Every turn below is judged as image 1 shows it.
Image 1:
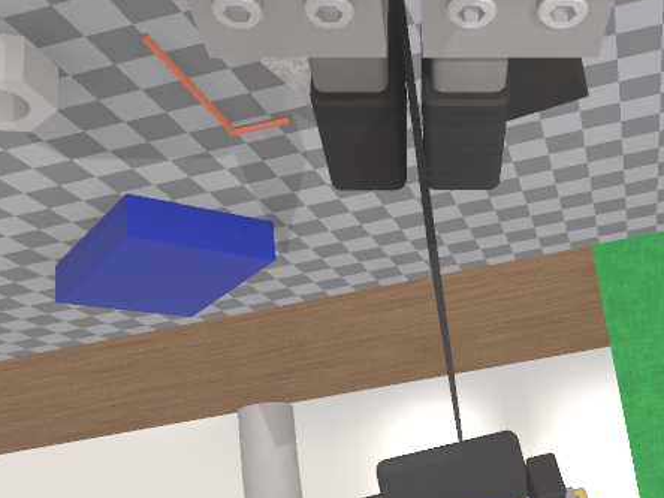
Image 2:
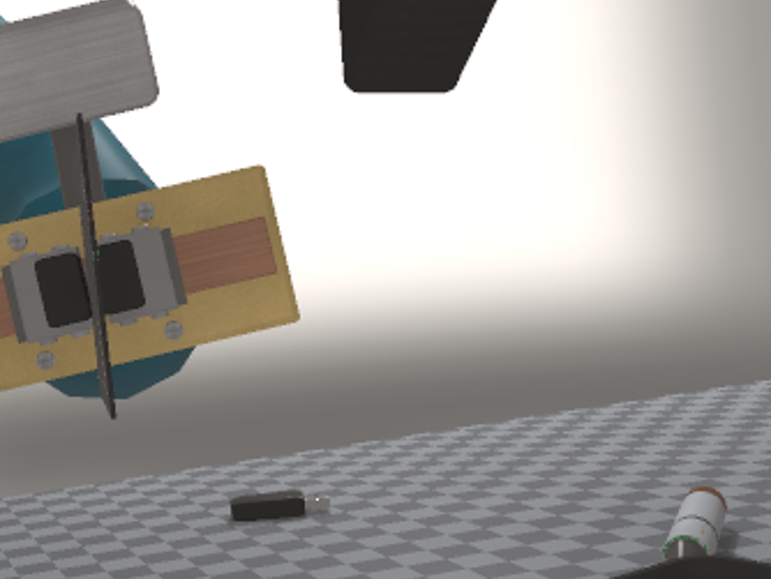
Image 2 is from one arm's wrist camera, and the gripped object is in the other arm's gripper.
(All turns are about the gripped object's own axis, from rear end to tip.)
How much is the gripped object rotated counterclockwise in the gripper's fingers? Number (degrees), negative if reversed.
7
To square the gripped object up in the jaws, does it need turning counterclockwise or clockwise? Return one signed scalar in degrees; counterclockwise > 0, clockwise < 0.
-7
